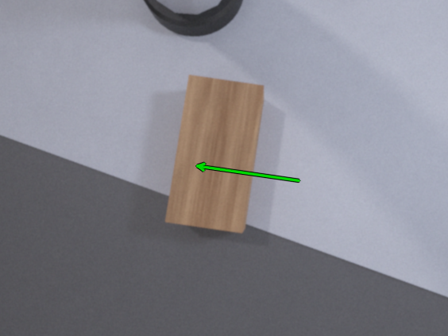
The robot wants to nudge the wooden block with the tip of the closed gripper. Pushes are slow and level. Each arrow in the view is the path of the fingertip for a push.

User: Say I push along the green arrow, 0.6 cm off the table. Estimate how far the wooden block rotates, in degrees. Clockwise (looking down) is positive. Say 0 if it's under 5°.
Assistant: 40
